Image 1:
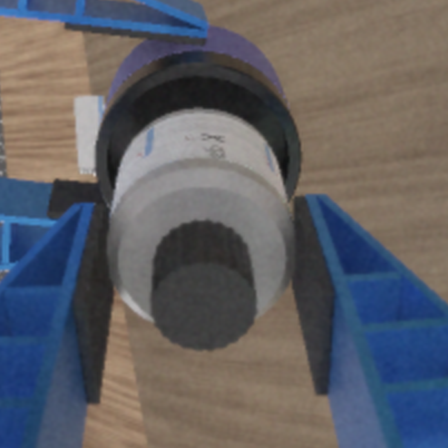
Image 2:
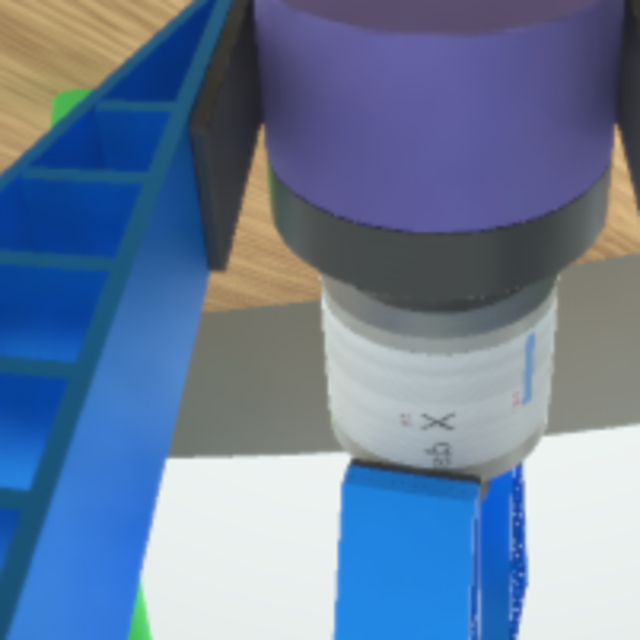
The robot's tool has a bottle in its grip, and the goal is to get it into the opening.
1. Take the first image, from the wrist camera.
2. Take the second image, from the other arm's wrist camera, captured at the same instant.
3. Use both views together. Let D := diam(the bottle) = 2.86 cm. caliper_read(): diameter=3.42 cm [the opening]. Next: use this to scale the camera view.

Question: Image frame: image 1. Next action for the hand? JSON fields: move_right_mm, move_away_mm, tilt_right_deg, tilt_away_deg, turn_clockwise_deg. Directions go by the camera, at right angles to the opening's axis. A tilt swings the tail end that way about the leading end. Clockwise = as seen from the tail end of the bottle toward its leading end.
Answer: {"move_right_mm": 0.0, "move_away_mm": 0.0, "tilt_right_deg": 0, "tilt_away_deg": 0, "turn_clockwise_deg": 0}
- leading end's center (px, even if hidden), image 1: (198, 180)
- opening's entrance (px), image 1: (198, 163)
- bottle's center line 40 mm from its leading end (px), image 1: (203, 305)
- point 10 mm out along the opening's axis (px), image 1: (199, 186)
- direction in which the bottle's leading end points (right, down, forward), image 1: [-0.02, -0.38, 0.92]
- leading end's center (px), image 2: (439, 249)
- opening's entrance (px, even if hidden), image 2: (439, 198)
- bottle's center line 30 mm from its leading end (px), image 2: (439, 426)
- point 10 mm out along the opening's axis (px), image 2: (439, 267)
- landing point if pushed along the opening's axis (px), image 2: (439, 198)
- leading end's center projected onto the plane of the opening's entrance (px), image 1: (198, 163)
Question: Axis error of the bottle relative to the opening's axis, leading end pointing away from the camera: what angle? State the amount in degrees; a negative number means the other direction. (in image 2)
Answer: 0
